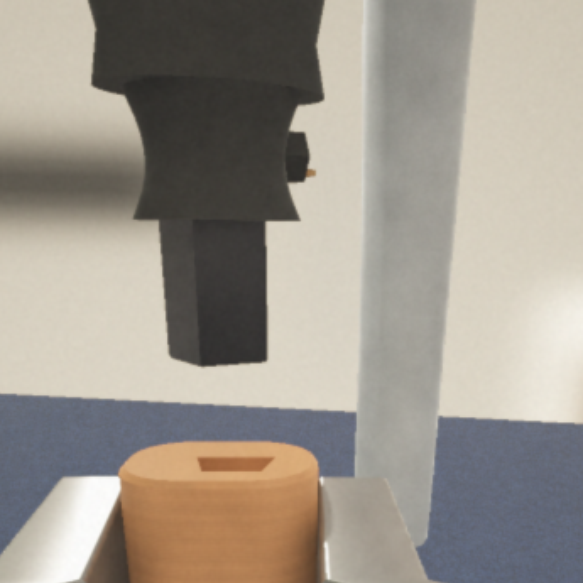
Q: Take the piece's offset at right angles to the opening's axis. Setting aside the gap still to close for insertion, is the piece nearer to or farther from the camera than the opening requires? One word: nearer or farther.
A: nearer

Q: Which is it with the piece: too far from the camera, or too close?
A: Too close to the camera, 12.7 mm.

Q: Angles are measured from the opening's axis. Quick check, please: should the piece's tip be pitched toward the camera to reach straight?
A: Yes

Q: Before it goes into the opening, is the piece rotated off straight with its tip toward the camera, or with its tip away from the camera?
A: It's rotated with its tip away from the camera.

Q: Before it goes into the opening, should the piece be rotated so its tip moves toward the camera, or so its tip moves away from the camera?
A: It should be rotated so its tip moves toward the camera.
